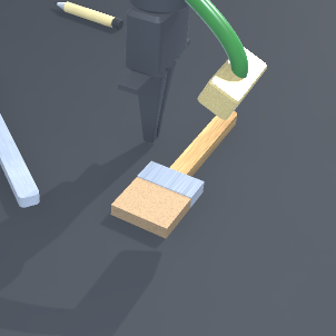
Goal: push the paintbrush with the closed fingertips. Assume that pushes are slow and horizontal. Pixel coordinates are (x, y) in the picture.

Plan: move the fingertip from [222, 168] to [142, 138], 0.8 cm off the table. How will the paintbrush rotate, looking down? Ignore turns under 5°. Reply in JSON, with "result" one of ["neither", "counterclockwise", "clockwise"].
{"result": "counterclockwise"}

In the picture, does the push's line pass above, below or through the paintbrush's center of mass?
Above it

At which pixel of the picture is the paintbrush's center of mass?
[177, 175]

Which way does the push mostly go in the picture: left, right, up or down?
left
